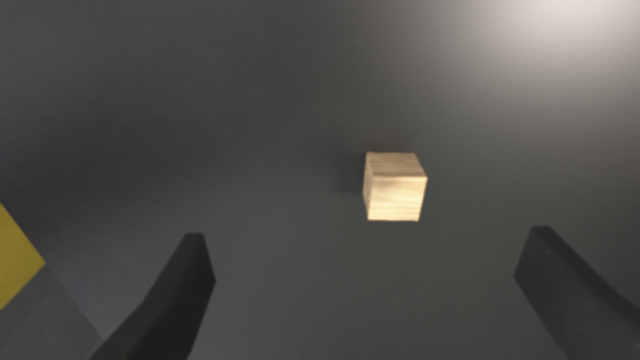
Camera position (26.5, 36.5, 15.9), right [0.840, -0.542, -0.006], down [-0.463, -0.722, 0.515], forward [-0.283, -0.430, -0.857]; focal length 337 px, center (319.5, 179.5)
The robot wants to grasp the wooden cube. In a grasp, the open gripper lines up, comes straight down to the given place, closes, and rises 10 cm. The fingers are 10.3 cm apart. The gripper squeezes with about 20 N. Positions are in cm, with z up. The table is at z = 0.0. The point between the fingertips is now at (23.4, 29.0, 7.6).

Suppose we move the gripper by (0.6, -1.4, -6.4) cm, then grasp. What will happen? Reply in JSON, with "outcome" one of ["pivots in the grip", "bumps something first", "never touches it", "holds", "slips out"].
{"outcome": "holds"}

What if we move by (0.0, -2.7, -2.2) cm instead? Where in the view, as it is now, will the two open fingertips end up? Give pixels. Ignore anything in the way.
(268, 262) and (513, 257)

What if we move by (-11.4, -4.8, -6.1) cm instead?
(156, 307) and (315, 304)

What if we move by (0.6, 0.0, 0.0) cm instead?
(223, 252) and (539, 246)

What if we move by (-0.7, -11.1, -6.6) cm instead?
(348, 296) and (508, 293)

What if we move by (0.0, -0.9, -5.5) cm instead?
(255, 190) and (468, 185)

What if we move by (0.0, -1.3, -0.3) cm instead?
(237, 276) and (528, 271)

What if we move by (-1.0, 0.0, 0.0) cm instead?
(188, 271) and (490, 265)

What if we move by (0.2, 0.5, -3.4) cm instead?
(230, 191) and (482, 186)
